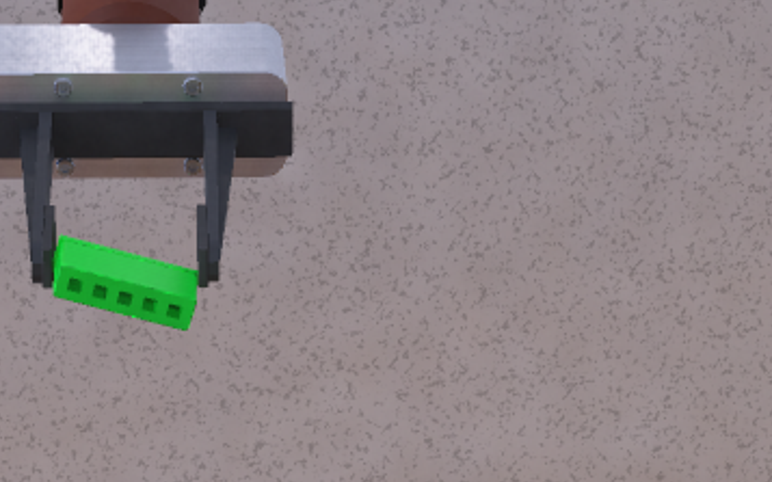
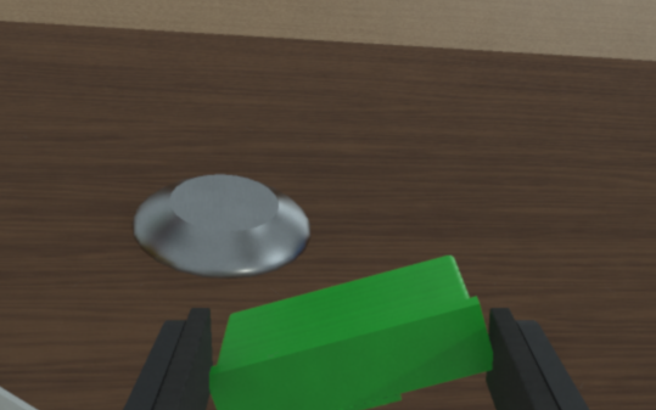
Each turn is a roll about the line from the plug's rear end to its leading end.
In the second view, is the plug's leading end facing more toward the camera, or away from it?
Away
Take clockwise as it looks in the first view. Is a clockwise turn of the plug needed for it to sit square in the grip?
No
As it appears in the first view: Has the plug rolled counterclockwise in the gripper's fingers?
No
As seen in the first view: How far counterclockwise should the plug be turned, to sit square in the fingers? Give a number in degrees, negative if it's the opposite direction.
+16.4
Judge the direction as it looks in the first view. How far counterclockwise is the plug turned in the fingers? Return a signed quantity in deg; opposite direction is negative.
-16.4
